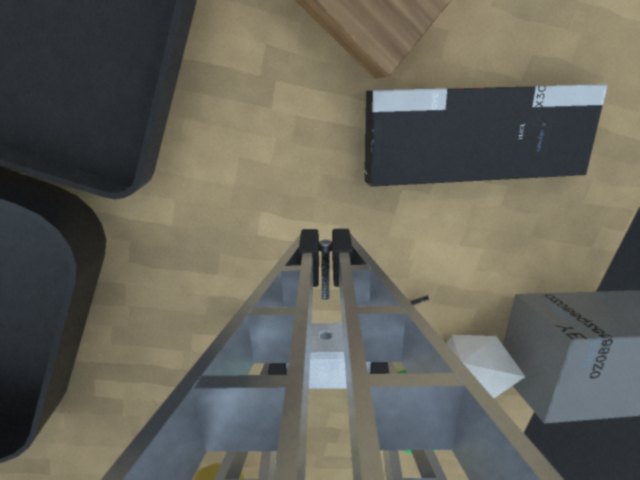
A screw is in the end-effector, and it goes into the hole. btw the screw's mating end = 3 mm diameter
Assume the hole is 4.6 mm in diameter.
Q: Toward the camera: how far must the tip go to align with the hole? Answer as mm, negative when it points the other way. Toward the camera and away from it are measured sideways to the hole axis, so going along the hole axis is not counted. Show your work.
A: Tip at (325, 298), hole at (325, 334)
Gap along the axis ≈ 18.8 mm
Pushed straight in, it lands at (325, 339)
Its miss has a component of 5.3 px toward the camera
Scale that way ≈ 1.71 px/mm
Offset = 5.3 / 1.71 = 3.1 mm
Answer: -3.1

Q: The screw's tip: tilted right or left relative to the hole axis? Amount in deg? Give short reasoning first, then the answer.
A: Tip at (325, 298)
20 mm back along its center line: (325, 248)
If it were straight, that would be at (324, 248)
The difference has a component of 0.8 px right
At about 2.97 px/mm, that's 0.8 / 2.97 = 0.3 mm
Its tail end leans asin(0.3 / 20) = 1° that way, so its tip points left
Answer: 1° left
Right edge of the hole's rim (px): (331, 334)
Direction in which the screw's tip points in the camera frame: [0.00, 0.90, 0.43]
